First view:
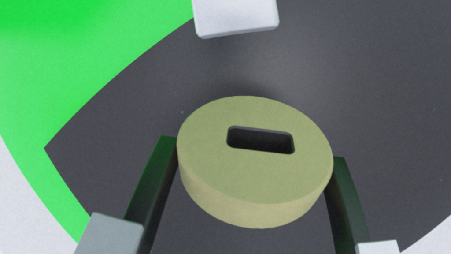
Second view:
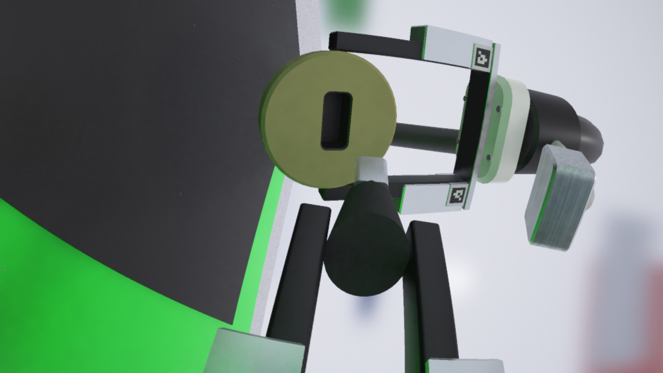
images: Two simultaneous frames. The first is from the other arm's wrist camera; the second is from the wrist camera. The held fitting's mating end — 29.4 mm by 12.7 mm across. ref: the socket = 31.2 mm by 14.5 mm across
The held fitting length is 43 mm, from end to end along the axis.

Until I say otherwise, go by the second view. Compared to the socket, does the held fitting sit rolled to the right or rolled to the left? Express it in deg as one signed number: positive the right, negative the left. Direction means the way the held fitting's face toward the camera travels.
-4
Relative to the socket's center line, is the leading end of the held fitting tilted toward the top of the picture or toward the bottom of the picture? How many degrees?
up, 13°
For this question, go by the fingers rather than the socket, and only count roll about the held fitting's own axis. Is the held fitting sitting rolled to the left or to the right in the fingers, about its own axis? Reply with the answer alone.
left
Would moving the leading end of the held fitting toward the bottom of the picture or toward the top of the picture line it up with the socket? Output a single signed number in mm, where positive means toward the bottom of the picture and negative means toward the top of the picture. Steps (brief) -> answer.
Leading end at x=368, y=184, socket at x=336, y=121
Gap along the axis ≈ 49.8 mm
Pushed straight in, it lands at x=333, y=150
Its miss has a component of 28.5 px toward the bottom of the picture
Scale that way ≈ 1.74 px/mm
Offset = 28.5 / 1.74 = 16.4 mm
So: -16.4
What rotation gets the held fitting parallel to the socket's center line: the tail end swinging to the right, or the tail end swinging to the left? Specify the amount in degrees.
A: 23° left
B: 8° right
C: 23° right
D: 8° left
C
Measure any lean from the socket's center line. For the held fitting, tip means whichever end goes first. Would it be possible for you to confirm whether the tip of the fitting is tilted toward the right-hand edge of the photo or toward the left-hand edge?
It is tilted toward the right-hand edge.
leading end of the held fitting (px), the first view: x=238, y=32
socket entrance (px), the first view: x=261, y=139
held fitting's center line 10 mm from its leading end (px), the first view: x=234, y=6
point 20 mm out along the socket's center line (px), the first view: x=269, y=105
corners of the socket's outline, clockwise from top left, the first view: x=230, y=125, x=290, y=133, x=293, y=153, x=227, y=145
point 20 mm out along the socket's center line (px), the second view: x=349, y=130
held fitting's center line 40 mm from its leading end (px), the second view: x=366, y=254
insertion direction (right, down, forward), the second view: [-0.29, -0.40, 0.87]
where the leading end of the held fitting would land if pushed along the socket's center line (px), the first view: x=227, y=134
